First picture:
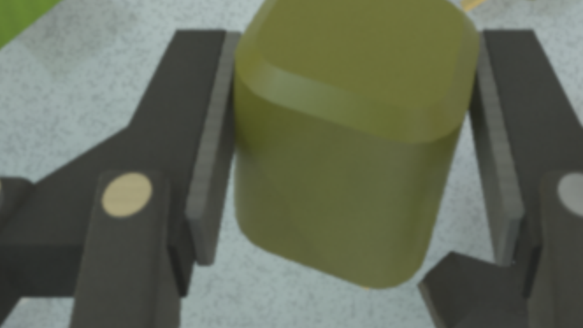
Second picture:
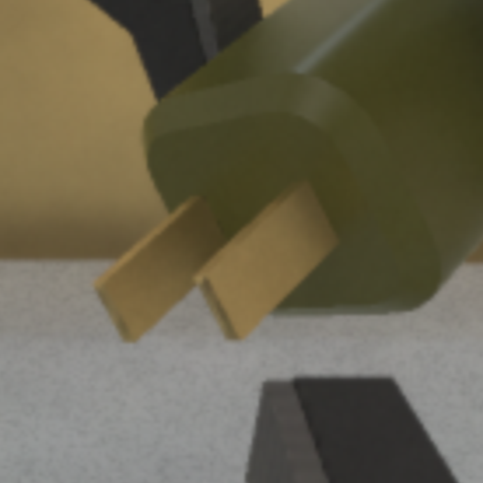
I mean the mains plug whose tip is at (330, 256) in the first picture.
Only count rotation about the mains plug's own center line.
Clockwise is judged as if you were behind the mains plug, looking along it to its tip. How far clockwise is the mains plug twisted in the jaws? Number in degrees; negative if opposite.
17
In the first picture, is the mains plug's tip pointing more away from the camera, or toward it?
away
